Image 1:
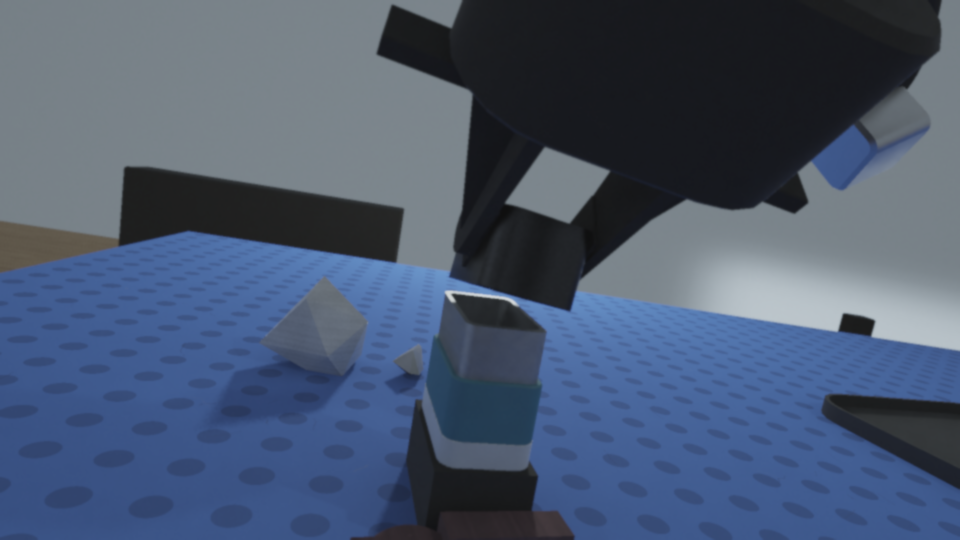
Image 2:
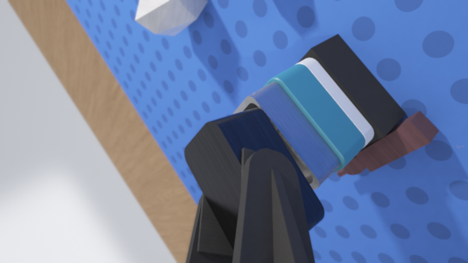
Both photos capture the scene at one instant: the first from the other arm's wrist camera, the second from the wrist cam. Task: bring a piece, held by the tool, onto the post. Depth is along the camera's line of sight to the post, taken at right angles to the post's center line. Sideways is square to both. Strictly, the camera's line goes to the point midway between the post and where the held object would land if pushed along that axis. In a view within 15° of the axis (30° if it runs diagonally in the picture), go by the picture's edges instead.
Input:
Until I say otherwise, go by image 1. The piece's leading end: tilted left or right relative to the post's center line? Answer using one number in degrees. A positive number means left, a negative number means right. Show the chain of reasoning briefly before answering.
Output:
Leading end at (503, 293)
20 mm back along its center line: (520, 237)
If it were straight, that would be at (514, 235)
The difference has a component of 6.4 px right
At about 2.95 px/mm, that's 6.4 / 2.95 = 2.2 mm
Its tail end leans asin(2.2 / 20) = 6° that way, so its leading end points left
Final answer: 6
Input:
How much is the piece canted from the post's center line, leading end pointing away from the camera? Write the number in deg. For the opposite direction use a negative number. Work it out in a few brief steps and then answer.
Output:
If it were straight, the piece would be seen about 79° from end-on
It's seen about 90° from end-on
Its tail end leans 90 - 79 = 11° away from the camera, so its leading end points towards the camera
Final answer: -11
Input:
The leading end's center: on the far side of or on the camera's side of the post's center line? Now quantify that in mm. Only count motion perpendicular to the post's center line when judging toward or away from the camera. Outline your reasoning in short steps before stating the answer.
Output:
Image 1: leading end at (503, 293), post at (491, 309)
Image 2: leading end at (270, 171), post at (270, 150)
Let g be the gap along the axis, d the offset away from image 1's camera, and s the offset to the right in image 1
s ≈ 3.2 mm
In image 1 it looks 6.3 mm out along the axis: 0.98 g + 0.22 d = 6.3
In image 2 it looks 7.6 mm across the axis (down is positive): -0.96 d + 0.28 s = 7.6
Solving: g = 8.0 mm, d = -7.0 mm
Final answer: Camera's side, 7.0 mm
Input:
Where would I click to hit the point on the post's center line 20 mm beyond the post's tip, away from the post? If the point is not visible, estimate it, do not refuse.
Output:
(501, 254)
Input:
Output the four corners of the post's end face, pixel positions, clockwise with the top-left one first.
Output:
(443, 290), (510, 298), (550, 333), (467, 325)
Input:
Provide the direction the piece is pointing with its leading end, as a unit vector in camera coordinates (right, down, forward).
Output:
[-0.28, 0.96, -0.04]
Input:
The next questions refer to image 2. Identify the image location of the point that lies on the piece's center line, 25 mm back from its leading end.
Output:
(228, 194)
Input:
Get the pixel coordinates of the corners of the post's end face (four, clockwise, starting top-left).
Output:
(249, 92), (323, 185), (287, 200), (226, 121)
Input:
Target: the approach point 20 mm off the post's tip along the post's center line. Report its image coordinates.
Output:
(239, 173)
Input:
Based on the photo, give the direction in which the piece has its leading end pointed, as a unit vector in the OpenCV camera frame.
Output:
[0.71, -0.26, 0.66]
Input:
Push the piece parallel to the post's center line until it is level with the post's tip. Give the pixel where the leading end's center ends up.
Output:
(281, 162)
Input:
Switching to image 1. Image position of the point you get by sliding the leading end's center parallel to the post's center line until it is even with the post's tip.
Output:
(500, 315)
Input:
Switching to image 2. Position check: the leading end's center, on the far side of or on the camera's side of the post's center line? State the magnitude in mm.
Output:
Camera's side, 0.9 mm
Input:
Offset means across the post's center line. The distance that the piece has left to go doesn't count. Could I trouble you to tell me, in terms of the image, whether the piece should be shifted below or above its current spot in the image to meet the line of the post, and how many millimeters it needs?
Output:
Above, 7.6 mm
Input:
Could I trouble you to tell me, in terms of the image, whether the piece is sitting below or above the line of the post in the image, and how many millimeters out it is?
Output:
Below, 7.6 mm
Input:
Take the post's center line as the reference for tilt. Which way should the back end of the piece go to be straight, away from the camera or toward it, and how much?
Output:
Away from the camera, 9 degrees.
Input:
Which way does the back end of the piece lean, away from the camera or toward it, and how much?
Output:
Toward the camera, 9 degrees.
